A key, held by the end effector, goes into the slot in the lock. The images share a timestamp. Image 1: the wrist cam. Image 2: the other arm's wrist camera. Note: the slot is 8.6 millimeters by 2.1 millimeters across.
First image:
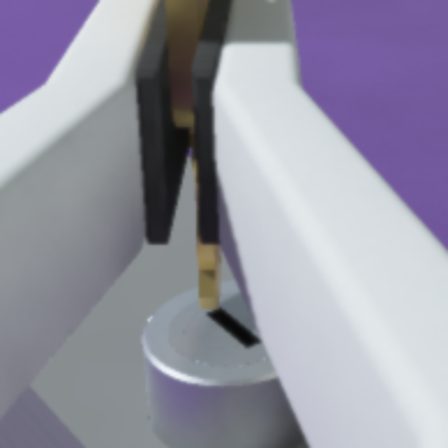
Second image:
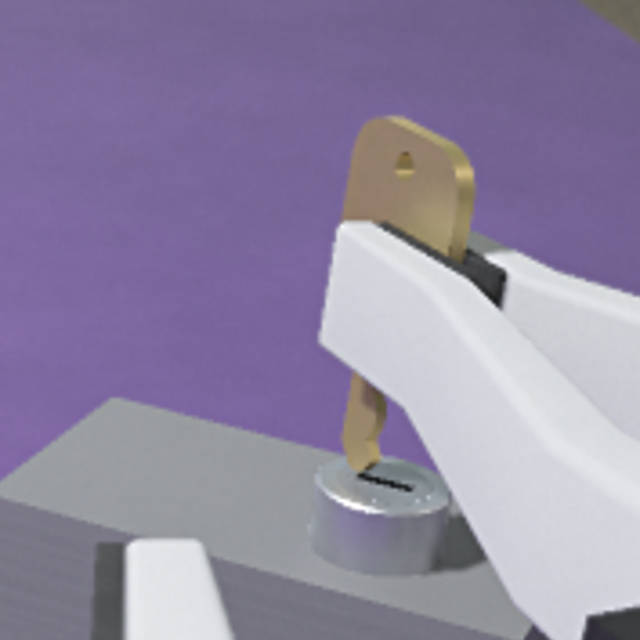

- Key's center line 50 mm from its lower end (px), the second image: (419, 131)
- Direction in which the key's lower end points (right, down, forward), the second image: [-0.11, 0.86, 0.50]
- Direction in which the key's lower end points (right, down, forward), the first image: [0.00, 0.91, 0.41]
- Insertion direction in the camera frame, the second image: [-0.08, 0.86, 0.50]

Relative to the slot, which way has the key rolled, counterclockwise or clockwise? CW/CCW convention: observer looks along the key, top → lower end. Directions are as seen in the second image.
Clockwise

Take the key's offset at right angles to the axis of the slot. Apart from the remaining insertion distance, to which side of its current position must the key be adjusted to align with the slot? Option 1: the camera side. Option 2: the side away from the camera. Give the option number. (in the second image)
1

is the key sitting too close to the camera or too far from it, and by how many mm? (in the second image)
too far from the camera, 0.8 mm
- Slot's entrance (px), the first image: (233, 327)

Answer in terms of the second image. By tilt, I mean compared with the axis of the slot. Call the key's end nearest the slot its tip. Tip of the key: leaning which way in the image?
Left

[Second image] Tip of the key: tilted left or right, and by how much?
Left by 2°
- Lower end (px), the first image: (210, 302)
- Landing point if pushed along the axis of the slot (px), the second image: (357, 476)
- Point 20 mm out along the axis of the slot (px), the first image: (223, 165)

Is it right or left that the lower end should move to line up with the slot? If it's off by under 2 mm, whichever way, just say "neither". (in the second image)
Right

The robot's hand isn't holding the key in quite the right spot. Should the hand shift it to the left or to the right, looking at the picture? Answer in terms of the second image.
It should shift it to the right.
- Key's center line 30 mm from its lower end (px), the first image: (199, 56)
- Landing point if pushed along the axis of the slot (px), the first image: (211, 312)
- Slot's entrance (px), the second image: (384, 482)
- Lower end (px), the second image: (358, 468)
